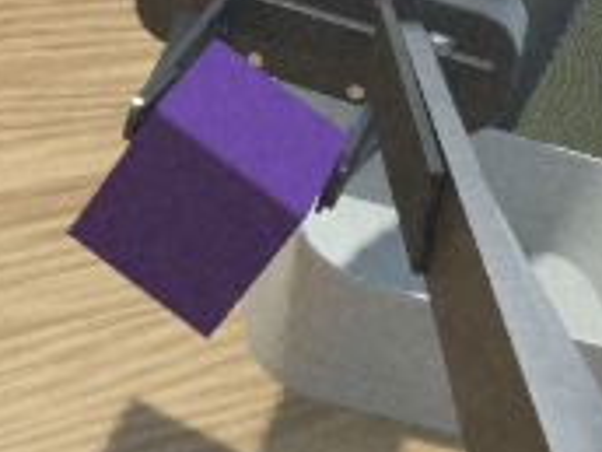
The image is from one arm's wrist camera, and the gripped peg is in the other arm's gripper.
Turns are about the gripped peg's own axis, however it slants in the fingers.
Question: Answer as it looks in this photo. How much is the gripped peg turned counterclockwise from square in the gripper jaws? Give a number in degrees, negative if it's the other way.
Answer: -20
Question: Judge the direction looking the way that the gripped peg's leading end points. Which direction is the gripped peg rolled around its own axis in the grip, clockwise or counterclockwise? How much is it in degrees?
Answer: Counterclockwise, 20°
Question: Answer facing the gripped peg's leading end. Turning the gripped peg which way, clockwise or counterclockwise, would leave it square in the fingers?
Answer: Counterclockwise
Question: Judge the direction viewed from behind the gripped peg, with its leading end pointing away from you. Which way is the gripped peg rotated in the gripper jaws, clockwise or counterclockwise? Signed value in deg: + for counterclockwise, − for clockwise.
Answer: 20
